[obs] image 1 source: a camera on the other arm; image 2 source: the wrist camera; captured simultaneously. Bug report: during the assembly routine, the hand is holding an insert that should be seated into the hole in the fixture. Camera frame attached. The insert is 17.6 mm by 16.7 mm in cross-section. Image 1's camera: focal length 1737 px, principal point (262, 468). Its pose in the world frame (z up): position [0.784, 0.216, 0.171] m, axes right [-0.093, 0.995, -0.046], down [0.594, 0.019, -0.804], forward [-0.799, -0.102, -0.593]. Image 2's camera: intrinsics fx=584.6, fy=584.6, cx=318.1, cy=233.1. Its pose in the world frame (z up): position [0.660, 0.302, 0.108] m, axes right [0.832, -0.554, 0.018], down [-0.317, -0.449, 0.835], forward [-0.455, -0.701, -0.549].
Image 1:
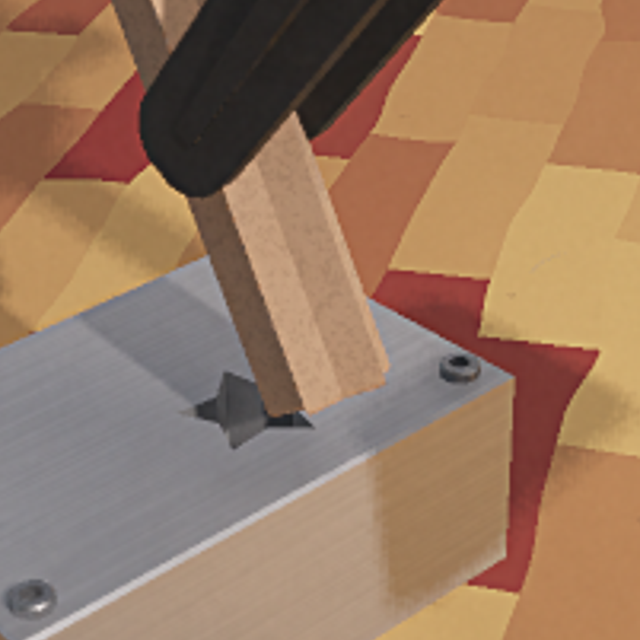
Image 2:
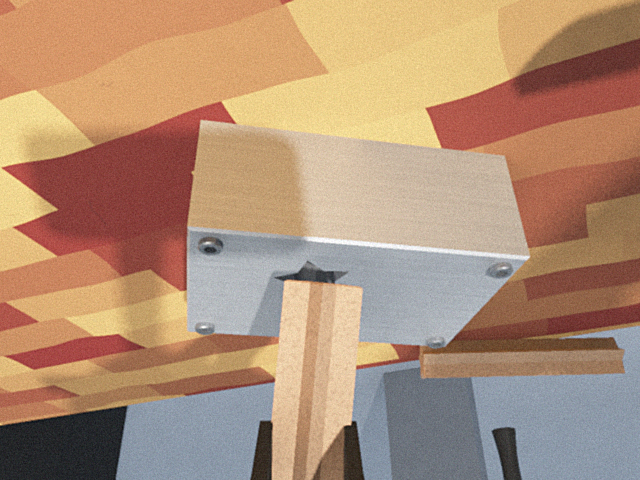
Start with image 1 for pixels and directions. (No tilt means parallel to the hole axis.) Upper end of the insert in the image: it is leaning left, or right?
left
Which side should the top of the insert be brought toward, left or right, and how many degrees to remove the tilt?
Right, 18°
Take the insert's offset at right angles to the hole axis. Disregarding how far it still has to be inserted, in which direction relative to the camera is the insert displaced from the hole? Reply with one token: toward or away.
toward
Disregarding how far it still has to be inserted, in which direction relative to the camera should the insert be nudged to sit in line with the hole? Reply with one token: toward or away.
away
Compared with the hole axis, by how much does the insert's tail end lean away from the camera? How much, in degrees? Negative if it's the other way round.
+24
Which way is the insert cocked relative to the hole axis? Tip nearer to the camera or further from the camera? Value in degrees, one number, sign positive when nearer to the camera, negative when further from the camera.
+24
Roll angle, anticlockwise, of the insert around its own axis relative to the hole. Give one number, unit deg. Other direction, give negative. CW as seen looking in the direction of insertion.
-6
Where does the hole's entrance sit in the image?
(251, 407)
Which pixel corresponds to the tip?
(335, 395)
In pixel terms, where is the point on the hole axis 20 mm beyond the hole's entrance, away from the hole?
(243, 283)
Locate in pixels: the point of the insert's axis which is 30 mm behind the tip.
(254, 176)
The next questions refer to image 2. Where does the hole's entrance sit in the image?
(313, 280)
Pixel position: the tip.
(324, 283)
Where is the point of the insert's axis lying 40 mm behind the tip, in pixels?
(308, 461)
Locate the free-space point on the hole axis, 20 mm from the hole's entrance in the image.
(314, 352)
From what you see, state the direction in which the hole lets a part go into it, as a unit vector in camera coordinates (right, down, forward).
[-0.02, -0.84, 0.55]
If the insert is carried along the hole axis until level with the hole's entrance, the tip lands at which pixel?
(323, 246)
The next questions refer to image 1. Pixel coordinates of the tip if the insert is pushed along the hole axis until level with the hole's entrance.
(337, 457)
